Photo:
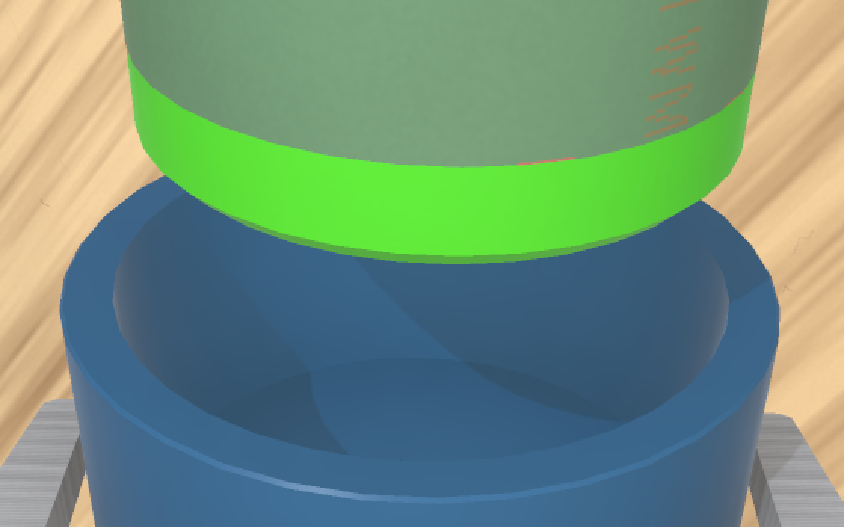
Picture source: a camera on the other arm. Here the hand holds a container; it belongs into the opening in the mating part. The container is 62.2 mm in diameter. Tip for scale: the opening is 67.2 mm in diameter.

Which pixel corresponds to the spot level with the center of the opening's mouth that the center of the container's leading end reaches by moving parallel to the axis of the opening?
(437, 263)

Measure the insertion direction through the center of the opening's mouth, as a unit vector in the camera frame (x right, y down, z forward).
[-0.03, 0.79, 0.61]

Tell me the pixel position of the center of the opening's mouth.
(423, 273)

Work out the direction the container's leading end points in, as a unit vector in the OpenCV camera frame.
[-0.03, 0.79, 0.61]

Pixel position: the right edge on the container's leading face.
(717, 130)

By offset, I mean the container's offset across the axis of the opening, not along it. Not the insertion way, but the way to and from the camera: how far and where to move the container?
2.1 mm closer to the camera

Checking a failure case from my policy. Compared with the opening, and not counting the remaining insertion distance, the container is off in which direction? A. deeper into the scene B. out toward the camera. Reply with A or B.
A

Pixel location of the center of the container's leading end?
(440, 122)

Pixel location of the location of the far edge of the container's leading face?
(442, 19)

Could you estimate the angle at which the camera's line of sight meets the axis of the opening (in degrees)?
59°

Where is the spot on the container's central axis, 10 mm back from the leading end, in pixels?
(443, 29)

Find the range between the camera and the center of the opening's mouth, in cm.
15.7 cm
